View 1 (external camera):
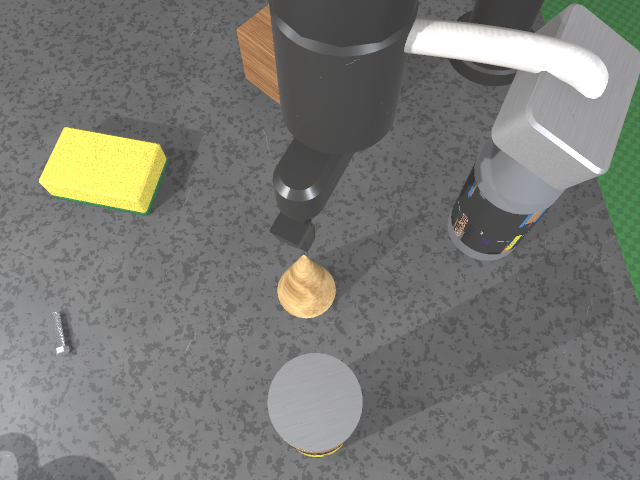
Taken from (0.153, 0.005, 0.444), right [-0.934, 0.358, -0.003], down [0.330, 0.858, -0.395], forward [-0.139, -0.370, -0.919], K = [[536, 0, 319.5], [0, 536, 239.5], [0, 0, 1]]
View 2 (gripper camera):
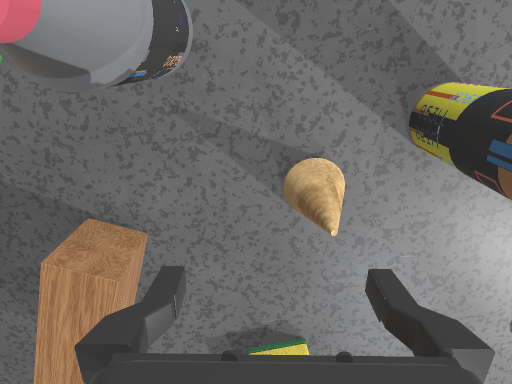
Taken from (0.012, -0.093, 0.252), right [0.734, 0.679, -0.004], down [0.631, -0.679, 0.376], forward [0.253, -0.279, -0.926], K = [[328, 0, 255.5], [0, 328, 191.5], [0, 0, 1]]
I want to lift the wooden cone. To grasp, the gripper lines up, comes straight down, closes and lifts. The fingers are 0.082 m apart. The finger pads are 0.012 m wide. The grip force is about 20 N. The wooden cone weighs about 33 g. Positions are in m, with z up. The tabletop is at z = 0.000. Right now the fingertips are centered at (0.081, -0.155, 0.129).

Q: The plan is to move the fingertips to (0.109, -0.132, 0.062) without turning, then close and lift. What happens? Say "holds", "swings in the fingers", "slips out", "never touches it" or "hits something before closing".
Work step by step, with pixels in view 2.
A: Open fingertips: (263, 216) and (390, 218)
Their height above the table: 0.062 m
Way in: clear.
The fingers overlap it by 0.014 m from their tips.
Width at the pads: 0.012 m
Once gripped, the pads press on it about 15° from head-on.
Weight: about 33 g
Center of mass: (318, 197), 0.001 m horizontally from the middle of where it's gripped
The pads can hold that.
Answer: holds

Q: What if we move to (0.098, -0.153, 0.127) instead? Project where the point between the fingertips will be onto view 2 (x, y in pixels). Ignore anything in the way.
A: (304, 294)

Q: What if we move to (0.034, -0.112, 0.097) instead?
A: (264, 124)
